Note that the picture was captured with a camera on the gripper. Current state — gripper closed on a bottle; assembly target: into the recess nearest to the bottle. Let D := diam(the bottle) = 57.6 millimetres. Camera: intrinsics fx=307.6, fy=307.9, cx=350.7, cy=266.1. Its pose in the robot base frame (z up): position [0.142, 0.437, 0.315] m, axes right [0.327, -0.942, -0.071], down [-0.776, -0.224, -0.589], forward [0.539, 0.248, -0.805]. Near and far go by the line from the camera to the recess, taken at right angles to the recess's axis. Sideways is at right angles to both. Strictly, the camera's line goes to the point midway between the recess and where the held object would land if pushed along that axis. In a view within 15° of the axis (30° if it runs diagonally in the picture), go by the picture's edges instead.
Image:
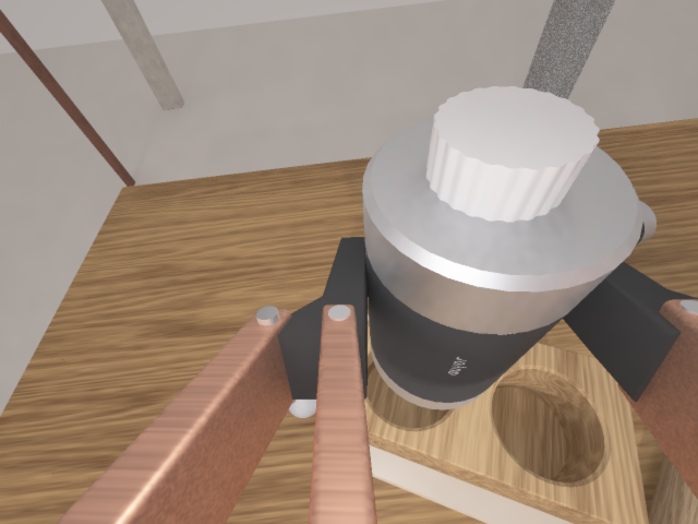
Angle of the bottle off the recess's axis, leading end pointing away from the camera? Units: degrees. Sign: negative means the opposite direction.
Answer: 0
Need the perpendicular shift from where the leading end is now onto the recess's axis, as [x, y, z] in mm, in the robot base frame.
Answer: [1.0, 6.1, 0.0]
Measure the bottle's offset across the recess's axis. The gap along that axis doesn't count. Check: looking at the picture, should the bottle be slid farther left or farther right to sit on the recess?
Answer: Farther left
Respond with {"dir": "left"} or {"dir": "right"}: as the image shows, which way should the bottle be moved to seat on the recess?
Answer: {"dir": "left"}
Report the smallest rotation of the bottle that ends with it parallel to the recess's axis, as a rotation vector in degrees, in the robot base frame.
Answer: [0, 0, 0]
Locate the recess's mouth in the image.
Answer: (409,375)
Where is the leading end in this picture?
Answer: (431,345)
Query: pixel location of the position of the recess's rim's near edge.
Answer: (394,423)
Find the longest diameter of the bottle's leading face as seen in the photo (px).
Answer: 120 px
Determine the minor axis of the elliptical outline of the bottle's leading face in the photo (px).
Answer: 104 px
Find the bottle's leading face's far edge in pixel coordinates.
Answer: (445,299)
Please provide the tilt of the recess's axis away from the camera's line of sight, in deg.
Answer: 18°
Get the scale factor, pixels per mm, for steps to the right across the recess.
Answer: 1.7
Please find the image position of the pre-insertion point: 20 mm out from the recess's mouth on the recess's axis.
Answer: (412,365)
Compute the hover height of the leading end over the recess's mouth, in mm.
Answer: 58 mm
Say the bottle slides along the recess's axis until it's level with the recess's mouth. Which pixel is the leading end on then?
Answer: (418,380)
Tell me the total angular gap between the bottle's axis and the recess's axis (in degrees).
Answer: 0°
